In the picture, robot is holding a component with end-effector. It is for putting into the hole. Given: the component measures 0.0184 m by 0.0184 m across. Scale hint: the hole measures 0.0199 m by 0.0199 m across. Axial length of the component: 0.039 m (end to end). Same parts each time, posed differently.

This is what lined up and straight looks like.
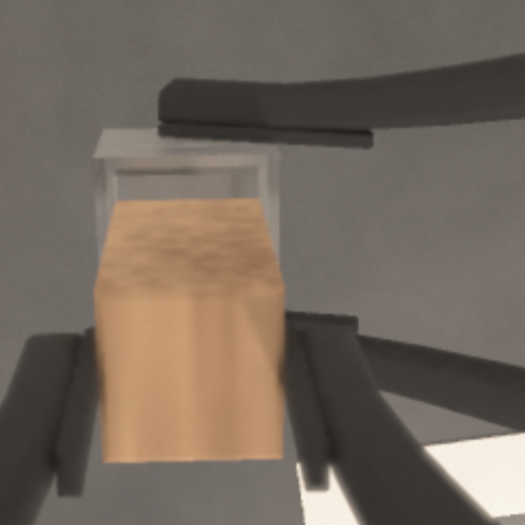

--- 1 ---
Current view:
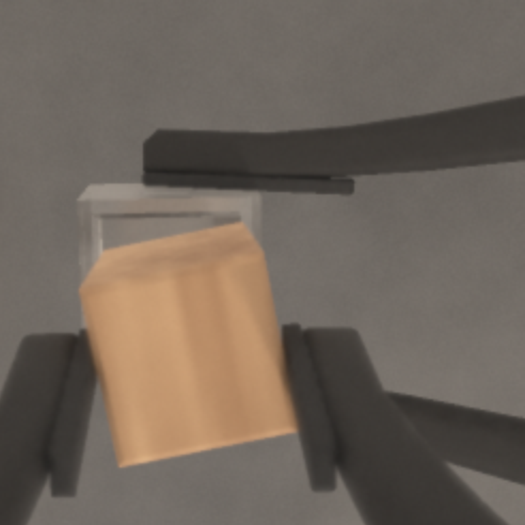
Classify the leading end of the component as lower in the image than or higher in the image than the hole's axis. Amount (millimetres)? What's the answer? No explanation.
lower, 0.1 mm
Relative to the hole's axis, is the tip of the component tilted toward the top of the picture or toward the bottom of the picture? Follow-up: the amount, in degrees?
down, 3°
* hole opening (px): x=171, y=289
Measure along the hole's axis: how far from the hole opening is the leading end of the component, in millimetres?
Unclear when looking along the axis: roughly 1 to 18 mm. A side view would help.
